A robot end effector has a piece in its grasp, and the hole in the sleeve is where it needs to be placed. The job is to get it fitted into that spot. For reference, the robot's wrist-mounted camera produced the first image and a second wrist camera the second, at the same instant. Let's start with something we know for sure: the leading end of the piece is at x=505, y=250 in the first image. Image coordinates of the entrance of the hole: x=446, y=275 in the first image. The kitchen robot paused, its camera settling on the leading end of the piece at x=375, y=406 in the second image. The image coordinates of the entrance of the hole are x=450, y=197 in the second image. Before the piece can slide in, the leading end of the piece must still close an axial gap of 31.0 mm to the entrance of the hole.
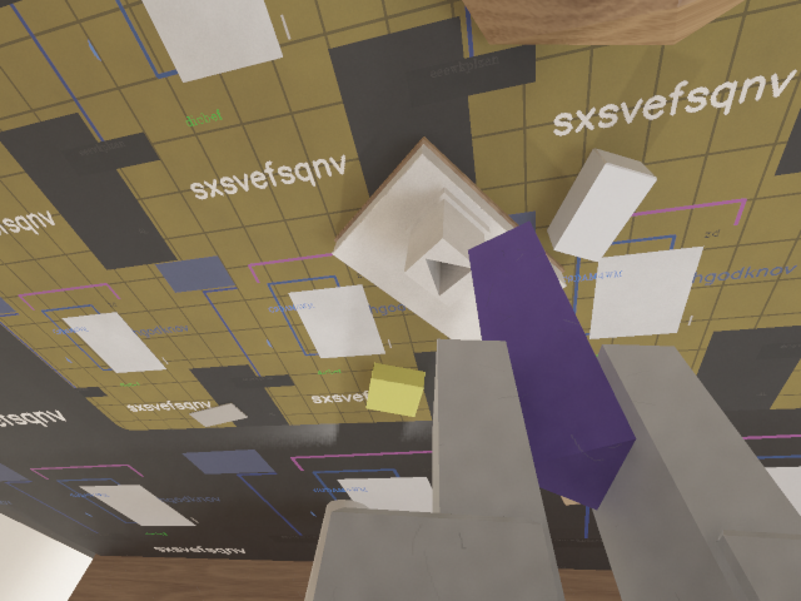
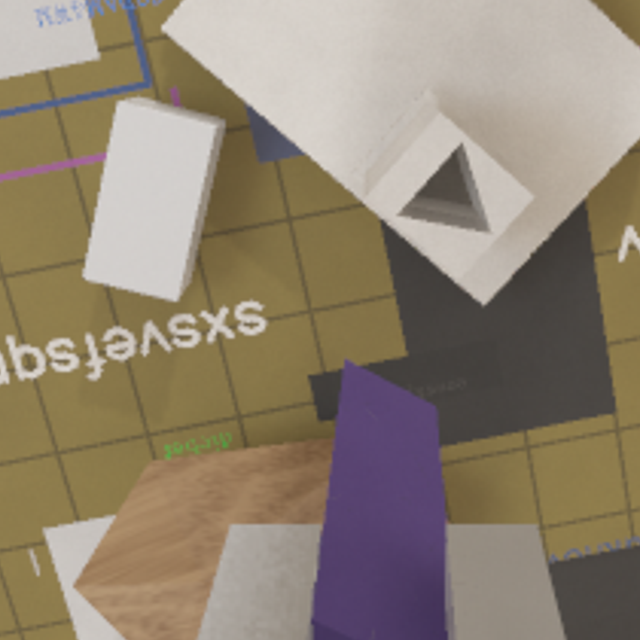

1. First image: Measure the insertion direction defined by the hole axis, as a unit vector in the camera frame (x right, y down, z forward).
[0.10, -0.64, 0.76]
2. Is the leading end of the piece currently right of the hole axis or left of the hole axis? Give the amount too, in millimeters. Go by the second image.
16 mm left
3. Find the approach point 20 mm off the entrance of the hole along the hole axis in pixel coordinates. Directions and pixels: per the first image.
x=445, y=307
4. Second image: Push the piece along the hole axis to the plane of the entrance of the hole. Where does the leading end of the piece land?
x=373, y=350
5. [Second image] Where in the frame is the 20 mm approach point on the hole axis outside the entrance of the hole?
x=460, y=215
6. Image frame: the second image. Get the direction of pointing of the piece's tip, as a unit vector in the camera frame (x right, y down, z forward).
[0.00, -0.32, 0.95]
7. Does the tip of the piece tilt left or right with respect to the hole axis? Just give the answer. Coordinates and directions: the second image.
right
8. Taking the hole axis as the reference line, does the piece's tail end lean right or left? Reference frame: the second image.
left
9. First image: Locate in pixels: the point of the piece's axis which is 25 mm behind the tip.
x=521, y=301
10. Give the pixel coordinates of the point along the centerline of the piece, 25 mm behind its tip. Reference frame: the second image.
x=372, y=480
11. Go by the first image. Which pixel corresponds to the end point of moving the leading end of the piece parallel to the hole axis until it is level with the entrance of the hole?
x=496, y=202
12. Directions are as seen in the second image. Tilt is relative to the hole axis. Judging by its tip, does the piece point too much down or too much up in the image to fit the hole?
up
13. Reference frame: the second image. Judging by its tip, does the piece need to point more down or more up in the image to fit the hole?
down
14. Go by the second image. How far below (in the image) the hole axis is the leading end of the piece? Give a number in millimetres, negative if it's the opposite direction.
32
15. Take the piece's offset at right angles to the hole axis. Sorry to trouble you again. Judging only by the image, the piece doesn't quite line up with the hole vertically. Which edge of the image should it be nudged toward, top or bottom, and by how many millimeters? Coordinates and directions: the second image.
Top, 32 mm
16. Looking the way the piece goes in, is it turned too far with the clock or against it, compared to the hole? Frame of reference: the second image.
Against it
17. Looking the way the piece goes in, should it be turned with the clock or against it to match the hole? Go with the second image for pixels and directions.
With it
